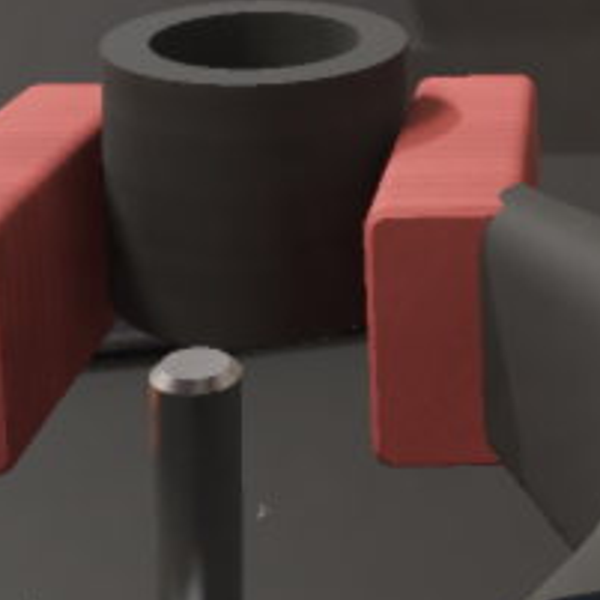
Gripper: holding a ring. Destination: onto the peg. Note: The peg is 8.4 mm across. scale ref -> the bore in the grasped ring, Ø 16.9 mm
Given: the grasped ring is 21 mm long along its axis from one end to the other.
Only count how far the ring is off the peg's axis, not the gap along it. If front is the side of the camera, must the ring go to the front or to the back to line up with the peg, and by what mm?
To the back, 15.3 mm.
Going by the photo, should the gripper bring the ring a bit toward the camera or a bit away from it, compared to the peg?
A bit away from the camera, 15.3 mm.
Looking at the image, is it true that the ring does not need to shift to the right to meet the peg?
Yes
